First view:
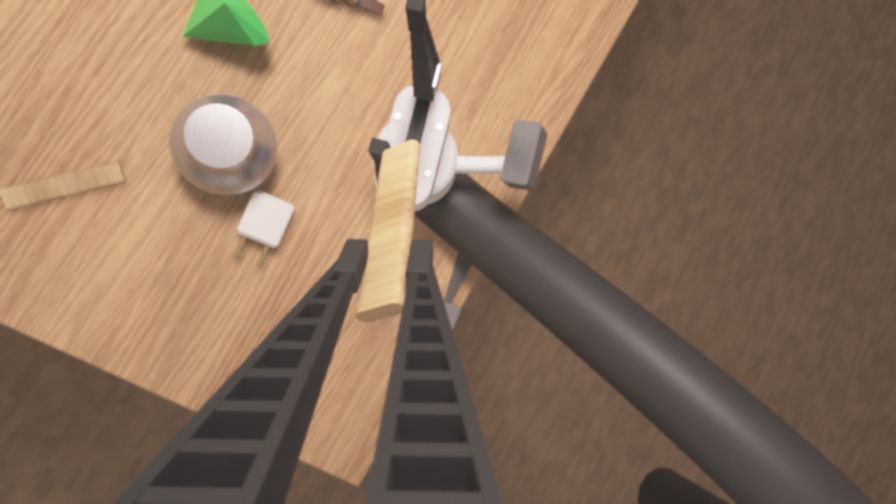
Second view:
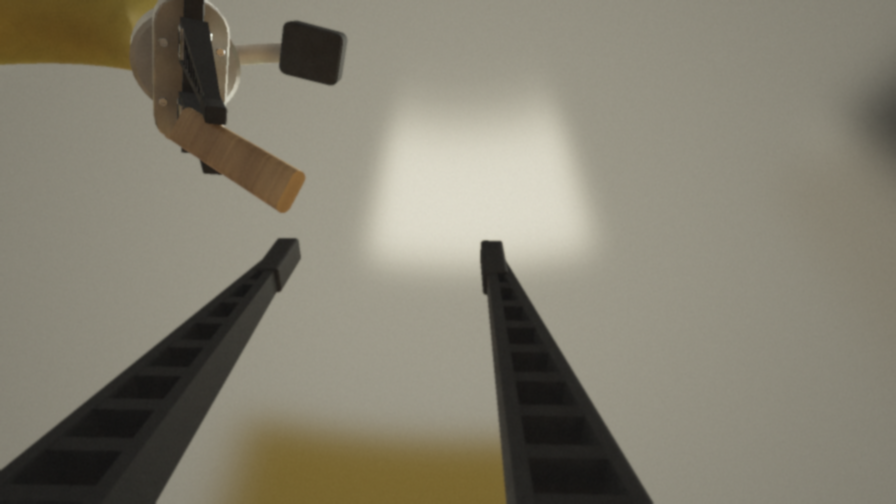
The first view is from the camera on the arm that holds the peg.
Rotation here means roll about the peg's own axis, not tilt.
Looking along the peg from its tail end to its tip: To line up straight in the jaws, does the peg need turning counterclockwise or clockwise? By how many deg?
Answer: Clockwise, 26 degrees

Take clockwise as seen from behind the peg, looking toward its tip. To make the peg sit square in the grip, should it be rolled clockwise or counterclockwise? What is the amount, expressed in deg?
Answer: Clockwise, 26 degrees

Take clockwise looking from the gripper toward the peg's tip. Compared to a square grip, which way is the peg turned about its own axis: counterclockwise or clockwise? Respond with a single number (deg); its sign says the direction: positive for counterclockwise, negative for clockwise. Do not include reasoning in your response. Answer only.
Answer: +26
